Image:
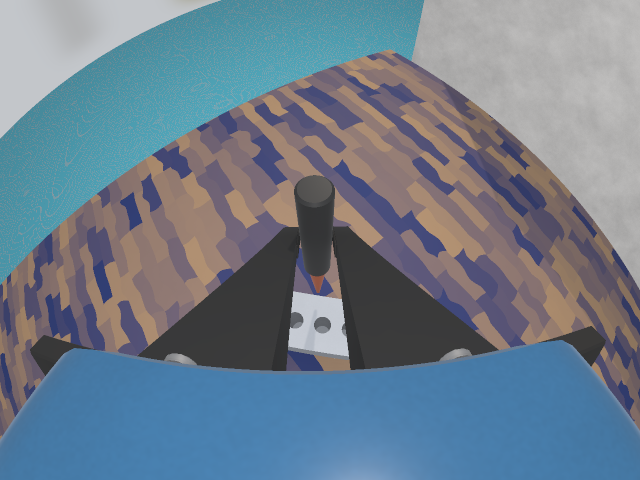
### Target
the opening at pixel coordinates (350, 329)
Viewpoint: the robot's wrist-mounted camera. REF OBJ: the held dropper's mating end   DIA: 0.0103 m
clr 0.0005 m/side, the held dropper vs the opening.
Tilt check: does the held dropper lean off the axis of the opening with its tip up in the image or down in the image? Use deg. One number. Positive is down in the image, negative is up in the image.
3
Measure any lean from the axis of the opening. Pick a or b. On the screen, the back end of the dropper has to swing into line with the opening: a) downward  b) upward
a
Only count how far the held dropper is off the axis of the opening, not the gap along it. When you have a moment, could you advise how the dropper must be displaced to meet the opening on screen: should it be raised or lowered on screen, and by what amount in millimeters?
Lowered, 23.5 mm
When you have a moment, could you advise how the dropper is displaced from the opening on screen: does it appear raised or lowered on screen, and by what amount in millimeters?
Raised, 23.5 mm
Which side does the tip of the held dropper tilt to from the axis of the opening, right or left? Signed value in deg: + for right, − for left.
0
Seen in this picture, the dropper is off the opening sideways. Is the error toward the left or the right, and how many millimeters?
Toward the left, 21.0 mm
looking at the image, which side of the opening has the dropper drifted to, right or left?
left
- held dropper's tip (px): x=318, y=291
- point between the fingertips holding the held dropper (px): x=316, y=231
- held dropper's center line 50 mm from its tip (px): x=316, y=259
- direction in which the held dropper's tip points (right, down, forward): [0.02, 0.48, 0.87]
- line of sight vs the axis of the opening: 9 degrees
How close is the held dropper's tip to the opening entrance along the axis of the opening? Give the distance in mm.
Hard to tell from nearly end-on: roughly 0 to 17 mm. A side view would help.
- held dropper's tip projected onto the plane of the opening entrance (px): x=318, y=295
